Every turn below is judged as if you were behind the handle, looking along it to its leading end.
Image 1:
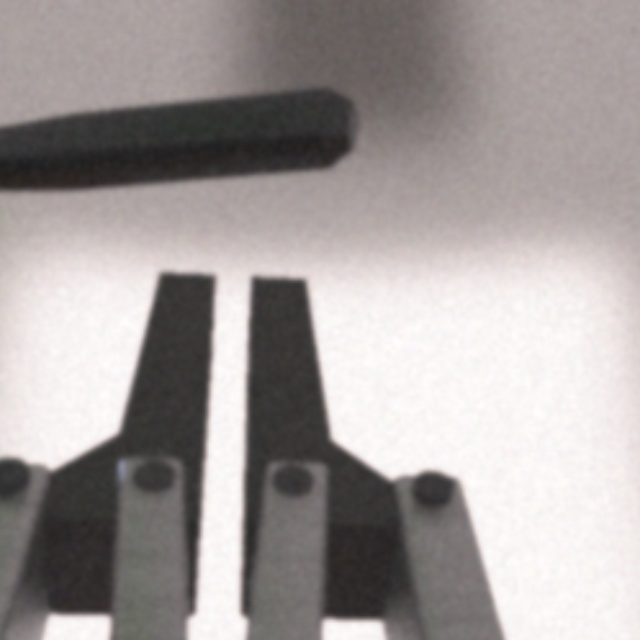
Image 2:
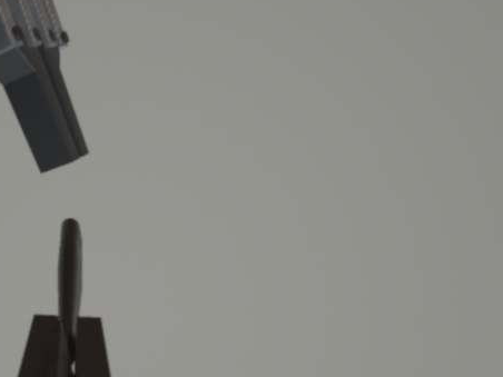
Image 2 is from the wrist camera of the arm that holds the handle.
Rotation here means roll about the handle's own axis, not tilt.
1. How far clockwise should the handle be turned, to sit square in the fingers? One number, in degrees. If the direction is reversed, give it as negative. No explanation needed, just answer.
13
